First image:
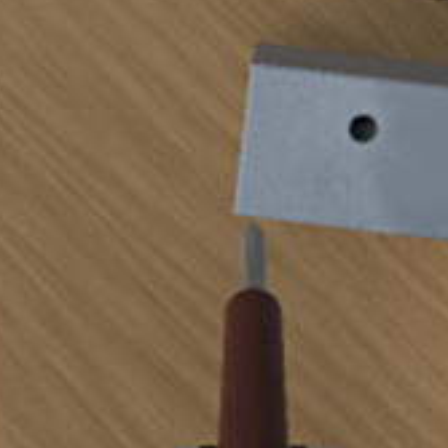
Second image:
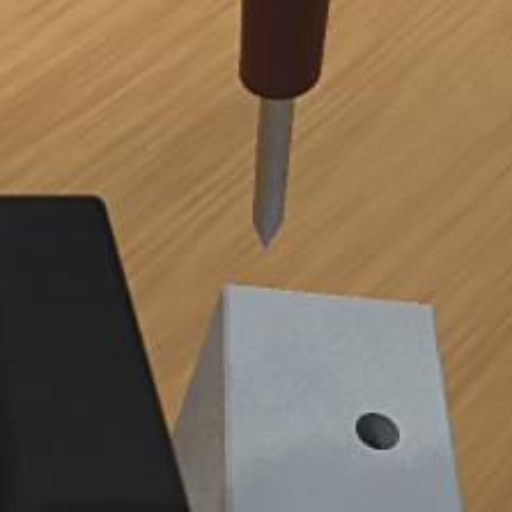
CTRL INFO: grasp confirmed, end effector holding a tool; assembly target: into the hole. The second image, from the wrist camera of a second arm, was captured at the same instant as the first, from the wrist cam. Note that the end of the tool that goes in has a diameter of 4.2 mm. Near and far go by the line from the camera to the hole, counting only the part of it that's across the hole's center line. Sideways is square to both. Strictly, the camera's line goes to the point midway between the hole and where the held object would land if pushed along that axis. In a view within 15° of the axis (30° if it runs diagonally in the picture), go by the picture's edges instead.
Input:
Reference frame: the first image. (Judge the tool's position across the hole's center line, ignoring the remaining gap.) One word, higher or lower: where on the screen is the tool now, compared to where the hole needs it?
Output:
lower
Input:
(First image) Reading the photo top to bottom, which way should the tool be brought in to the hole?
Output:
Toward the top
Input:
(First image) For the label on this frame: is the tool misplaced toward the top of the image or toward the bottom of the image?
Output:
Bottom
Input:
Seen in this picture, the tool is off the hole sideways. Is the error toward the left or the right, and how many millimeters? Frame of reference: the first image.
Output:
Toward the left, 22 mm
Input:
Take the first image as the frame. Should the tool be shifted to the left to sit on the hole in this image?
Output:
No
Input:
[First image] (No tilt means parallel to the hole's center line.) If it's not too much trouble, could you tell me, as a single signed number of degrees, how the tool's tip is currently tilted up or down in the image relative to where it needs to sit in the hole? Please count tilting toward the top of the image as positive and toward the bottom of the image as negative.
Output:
+11°
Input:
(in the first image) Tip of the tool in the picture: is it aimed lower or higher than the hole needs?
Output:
higher
